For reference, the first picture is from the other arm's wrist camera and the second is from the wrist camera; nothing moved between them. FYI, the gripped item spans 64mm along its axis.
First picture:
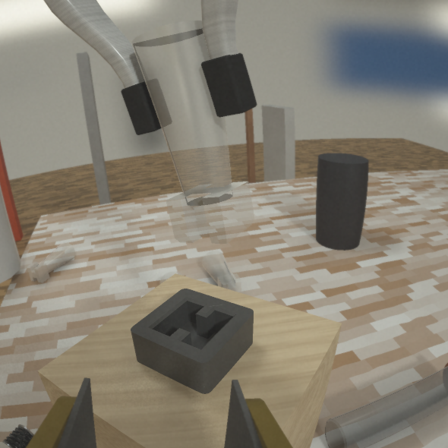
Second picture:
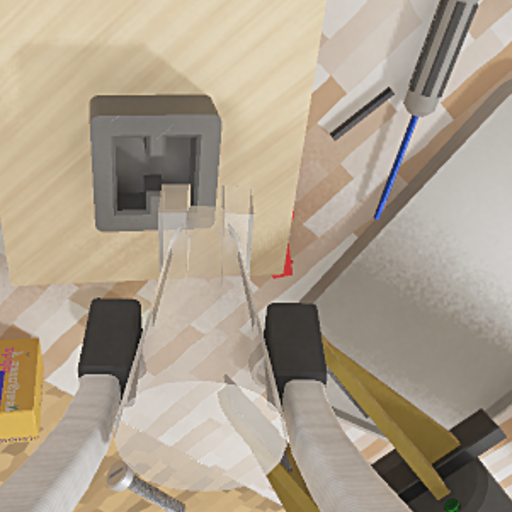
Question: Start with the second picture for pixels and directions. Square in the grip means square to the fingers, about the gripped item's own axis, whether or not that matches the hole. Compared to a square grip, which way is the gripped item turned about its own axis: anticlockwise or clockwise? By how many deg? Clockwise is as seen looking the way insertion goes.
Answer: 0°
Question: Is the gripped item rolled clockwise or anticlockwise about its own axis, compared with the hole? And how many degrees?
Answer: 2° anticlockwise
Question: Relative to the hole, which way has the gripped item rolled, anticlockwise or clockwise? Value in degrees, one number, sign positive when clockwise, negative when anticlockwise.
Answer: -2
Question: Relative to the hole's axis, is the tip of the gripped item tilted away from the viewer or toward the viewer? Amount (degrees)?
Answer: 3° away
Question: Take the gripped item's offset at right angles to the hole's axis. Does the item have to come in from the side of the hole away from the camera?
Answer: No
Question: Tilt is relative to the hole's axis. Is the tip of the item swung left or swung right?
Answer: It's swung right.
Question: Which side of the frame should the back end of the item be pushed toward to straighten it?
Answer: Right
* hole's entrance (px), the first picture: (193, 320)
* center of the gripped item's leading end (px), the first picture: (216, 233)
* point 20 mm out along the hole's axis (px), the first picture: (189, 273)
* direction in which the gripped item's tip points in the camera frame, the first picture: [0.22, 0.90, 0.37]
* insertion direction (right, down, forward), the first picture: [0.11, 0.87, 0.48]
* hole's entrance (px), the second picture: (156, 176)
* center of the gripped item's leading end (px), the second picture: (205, 219)
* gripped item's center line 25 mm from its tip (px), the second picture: (204, 283)
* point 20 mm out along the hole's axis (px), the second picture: (163, 212)
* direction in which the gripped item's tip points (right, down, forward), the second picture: [0.04, -0.59, 0.81]
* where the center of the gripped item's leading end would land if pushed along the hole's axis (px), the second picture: (186, 155)
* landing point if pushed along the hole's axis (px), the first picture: (220, 318)
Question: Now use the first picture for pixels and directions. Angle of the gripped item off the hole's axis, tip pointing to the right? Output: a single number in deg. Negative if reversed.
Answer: 7
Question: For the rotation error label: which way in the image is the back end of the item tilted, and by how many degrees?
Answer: Left, 7°
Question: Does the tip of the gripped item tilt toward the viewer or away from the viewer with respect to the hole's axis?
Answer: toward
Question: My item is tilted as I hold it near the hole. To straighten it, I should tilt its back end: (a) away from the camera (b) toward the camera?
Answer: b
